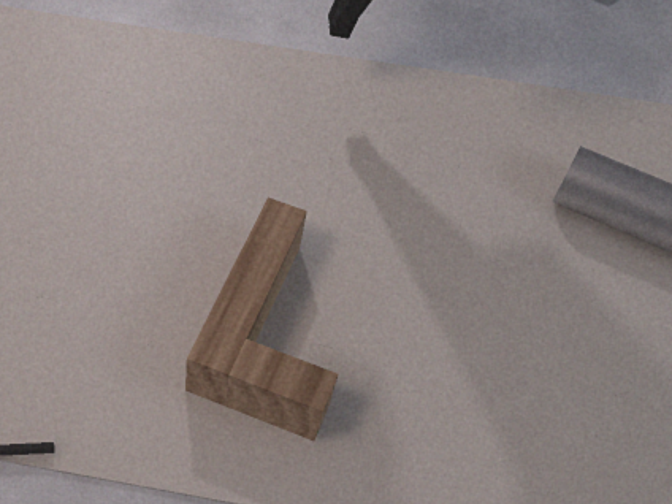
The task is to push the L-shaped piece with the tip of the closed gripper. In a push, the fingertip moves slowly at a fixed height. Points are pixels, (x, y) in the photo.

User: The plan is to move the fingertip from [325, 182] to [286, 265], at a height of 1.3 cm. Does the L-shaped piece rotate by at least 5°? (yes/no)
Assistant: no
